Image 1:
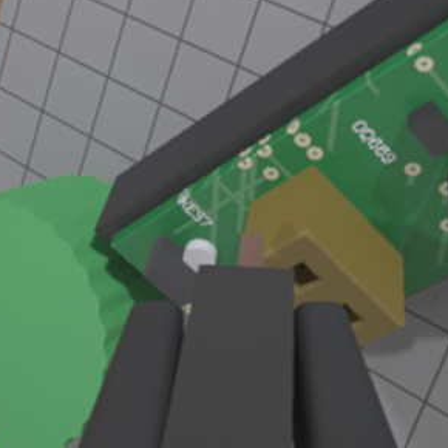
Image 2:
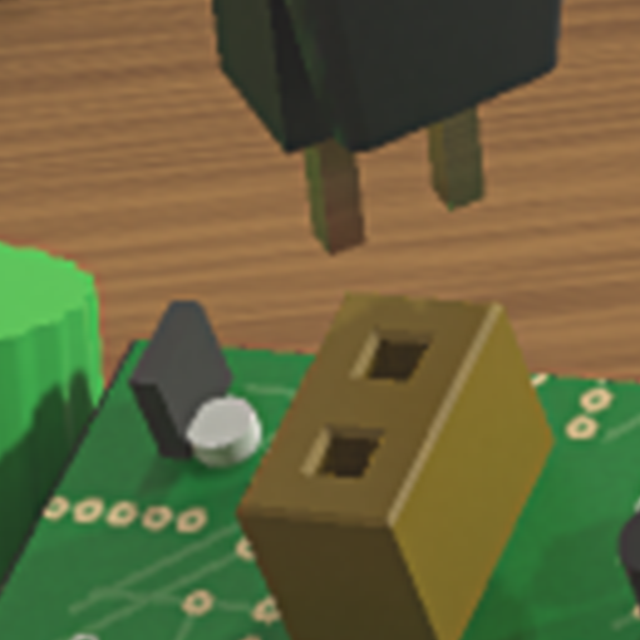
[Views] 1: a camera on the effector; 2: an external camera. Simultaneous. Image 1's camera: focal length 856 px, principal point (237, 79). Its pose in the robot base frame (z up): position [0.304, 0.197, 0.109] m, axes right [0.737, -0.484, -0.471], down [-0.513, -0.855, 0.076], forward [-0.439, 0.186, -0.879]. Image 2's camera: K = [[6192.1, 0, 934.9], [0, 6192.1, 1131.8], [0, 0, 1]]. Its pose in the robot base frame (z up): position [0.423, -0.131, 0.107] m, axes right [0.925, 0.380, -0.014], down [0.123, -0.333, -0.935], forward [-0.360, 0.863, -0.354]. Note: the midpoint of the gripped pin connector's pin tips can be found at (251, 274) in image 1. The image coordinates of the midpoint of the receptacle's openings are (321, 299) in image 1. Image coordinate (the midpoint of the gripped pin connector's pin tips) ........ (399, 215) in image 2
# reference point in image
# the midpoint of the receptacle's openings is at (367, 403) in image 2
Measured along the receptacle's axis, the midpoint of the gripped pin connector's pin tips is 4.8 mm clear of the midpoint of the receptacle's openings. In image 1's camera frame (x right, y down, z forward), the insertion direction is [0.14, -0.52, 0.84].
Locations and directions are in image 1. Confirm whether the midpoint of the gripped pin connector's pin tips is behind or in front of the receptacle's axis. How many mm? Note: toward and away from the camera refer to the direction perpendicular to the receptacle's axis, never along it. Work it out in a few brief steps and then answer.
Image 1: leading end at (251, 274), receptacle at (321, 299)
Image 2: leading end at (399, 215), receptacle at (367, 403)
Let g be the gap along the axis, d the offset away from image 1's camera, and s the offset to the right in image 1
s ≈ -8.2 mm
In image 1 it looks -1.8 mm out along the axis: 0.72 g + 0.69 d + 0.04 s = -1.8
In image 2 it looks 6.0 mm across the axis (right is positive): -0.99 d + 0.13 s = 6.0
Solving: g = 4.8 mm, d = -7.1 mm
=> in front, 7.1 mm

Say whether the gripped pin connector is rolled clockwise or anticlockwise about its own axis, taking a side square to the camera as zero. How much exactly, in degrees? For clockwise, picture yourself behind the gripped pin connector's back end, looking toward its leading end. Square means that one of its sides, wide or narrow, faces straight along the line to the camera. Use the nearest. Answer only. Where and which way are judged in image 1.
anticlockwise, 4 degrees

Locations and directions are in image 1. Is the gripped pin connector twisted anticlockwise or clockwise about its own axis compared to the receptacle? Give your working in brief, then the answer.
Across its leading end, its midline runs from (240, 274) to (262, 275)
Matched to the receptacle, that would run from (243, 280) to (260, 269)
So it's rolled about 41° clockwise
=> clockwise

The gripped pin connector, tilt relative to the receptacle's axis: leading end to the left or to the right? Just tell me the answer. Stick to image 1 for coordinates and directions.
left

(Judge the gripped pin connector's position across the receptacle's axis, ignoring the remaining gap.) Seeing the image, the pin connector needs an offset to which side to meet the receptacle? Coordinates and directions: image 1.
The right

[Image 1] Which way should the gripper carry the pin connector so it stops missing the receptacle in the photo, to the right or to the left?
It should carry it to the right.

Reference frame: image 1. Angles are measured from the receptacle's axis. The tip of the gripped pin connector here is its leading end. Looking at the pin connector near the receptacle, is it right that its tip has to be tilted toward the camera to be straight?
Yes

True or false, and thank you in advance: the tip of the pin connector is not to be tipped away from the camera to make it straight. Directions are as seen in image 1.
True

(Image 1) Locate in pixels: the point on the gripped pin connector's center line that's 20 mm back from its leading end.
(239, 401)

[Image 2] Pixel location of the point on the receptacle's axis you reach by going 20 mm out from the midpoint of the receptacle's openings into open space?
(268, 157)

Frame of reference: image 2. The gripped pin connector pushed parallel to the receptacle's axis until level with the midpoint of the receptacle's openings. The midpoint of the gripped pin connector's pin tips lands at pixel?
(421, 273)

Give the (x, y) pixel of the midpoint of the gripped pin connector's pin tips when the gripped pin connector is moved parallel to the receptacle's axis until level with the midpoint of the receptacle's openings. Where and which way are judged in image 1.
(257, 245)
